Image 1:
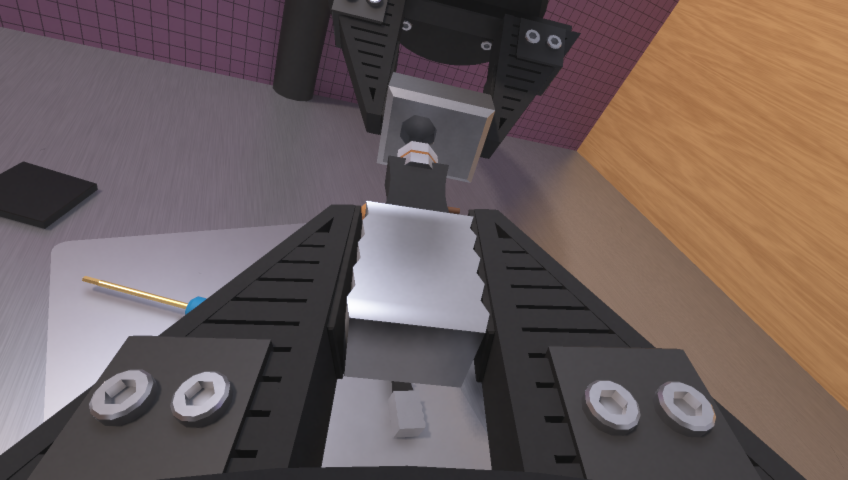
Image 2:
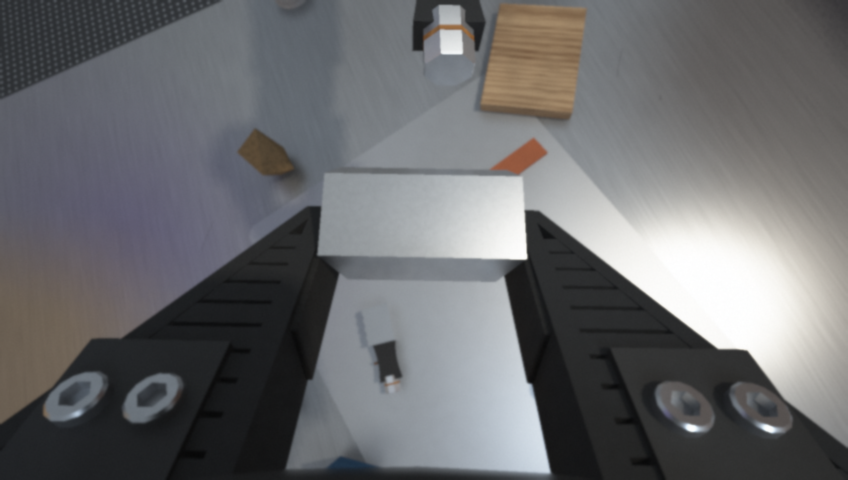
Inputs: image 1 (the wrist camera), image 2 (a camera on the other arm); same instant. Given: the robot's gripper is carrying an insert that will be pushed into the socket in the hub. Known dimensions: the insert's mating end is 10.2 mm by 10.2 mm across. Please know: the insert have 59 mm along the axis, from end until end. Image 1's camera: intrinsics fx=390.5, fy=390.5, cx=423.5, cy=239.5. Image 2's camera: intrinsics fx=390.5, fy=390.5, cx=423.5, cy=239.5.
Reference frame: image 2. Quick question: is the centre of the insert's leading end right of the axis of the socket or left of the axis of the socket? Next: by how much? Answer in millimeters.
0.0 mm

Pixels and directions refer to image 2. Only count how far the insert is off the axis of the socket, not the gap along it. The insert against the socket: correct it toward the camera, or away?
away

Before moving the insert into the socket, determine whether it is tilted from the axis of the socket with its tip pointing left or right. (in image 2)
Right
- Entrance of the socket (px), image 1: [418, 133]
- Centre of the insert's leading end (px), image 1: [416, 159]
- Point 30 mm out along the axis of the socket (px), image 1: [411, 181]
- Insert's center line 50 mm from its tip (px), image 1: [412, 307]
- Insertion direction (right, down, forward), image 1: [0.04, -0.62, 0.78]
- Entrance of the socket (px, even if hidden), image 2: [448, 189]
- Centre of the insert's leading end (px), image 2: [449, 70]
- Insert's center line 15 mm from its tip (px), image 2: [446, 10]
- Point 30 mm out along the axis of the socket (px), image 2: [448, 59]
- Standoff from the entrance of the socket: 24.4 mm
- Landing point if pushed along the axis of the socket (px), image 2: [449, 182]
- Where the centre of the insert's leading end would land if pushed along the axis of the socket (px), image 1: [421, 122]

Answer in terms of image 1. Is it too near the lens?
Yes

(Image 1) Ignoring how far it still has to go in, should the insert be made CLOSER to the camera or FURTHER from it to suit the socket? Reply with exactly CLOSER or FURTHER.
FURTHER
